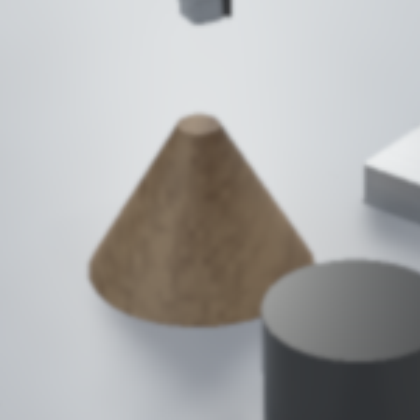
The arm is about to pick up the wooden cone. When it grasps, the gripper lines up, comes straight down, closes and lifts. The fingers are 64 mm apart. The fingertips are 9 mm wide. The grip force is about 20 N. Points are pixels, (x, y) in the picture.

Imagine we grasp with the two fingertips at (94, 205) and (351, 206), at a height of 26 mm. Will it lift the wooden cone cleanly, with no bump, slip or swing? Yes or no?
No
